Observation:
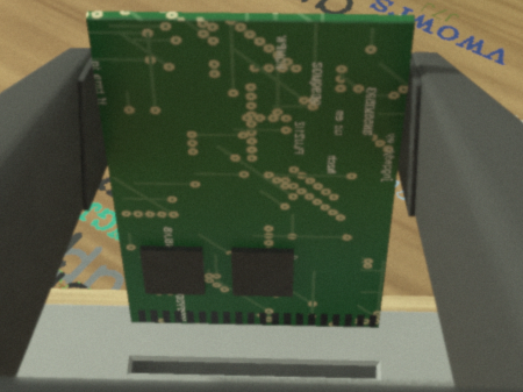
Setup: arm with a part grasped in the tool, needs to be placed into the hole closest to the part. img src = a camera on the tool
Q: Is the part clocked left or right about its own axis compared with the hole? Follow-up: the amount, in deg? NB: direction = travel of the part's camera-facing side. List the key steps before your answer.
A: Across its tip, its midline runs from (132, 319) to (377, 324)
Matched to the hole, that would run from (132, 319) to (377, 324)
So it's rolled about 0°
Answer: 0°
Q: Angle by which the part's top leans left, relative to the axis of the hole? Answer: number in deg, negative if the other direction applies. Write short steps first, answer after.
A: Tip at (254, 321)
50 mm back along its center line: (251, 115)
If it were straight, that would be at (251, 115)
The difference has a component of 0.1 px right
At about 7.35 px/mm, that's 0.1 / 7.35 = 0.0 mm
Its top leans asin(0.0 / 50) = 0° that way
Answer: 0
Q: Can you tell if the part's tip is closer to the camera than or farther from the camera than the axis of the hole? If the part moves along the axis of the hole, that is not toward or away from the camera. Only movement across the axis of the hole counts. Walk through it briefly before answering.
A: Tip at (254, 321), hole at (253, 367)
Gap along the axis ≈ 10.0 mm
Pushed straight in, it lands at (255, 354)
Its miss has a component of 13.3 px farther from the camera
Scale that way ≈ 5.05 px/mm
Offset = 13.3 / 5.05 = 2.6 mm
Answer: farther
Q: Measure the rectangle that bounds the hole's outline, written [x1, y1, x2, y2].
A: [130, 358, 377, 377]
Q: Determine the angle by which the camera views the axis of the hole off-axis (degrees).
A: 32°
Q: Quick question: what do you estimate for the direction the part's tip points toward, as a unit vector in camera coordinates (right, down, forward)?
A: [0.02, 0.69, 0.73]
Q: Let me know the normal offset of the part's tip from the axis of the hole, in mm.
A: 2.7 mm
